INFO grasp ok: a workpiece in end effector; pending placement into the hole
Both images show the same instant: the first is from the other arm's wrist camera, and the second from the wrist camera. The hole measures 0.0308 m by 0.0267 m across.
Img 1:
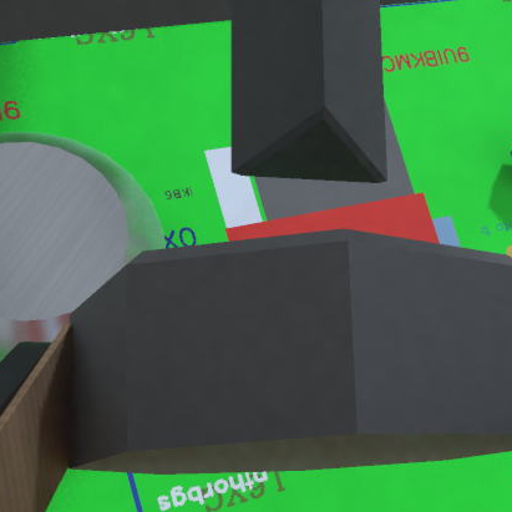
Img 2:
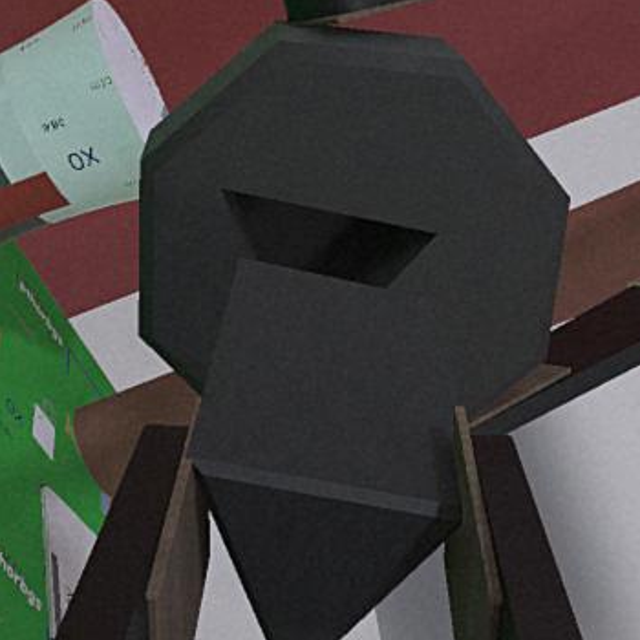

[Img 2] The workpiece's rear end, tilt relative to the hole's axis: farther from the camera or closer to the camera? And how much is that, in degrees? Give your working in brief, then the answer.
If it were straight, the workpiece would be seen about 20° from end-on
It's seen about 20° from end-on
Its rear end leans 20 - 20 = 0°
Answer: 0°
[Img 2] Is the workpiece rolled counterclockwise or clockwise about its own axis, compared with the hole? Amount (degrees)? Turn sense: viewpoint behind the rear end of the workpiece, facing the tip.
0°
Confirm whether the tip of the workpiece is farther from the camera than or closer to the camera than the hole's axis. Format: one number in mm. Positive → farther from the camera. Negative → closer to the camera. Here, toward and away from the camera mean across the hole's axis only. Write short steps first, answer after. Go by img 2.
Img 2: tip at [329, 330], hole at [319, 271]
Img 1: tip at [315, 161], hole at [325, 307]
Let g be the gap along the axis, d the offset away from img 2's camera, and s the offset to the right in img 2
s ≈ 0.1 mm
In img 2 it looks 7.5 mm out along the axis: 0.31 g + 0.95 d = 7.5
In img 1 it looks 22.2 mm out along the axis: 0.97 g - 0.01 d + 0.24 s = 22.2
Solving: g = 22.9 mm, d = 0.4 mm
Answer: 0.4
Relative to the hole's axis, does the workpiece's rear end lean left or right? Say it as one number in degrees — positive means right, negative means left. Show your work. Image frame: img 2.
Tip at [329, 330]
50 mm back along its center line: [320, 519]
If it were straight, that would be at [361, 519]
The difference has a component of 40.6 px left
At about 11.03 px/mm, that's 40.6 / 11.03 = 3.7 mm
Its rear end leans asin(3.7 / 50) = 4° that way, so its tip points right
Answer: -4
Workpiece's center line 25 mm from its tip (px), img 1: [311, 17]
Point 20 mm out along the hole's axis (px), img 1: [319, 179]
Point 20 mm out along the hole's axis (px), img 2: [327, 319]
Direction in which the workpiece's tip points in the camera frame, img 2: [-0.10, -0.44, 0.89]
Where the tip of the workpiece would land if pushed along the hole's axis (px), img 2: [320, 274]
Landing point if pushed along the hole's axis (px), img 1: [321, 307]
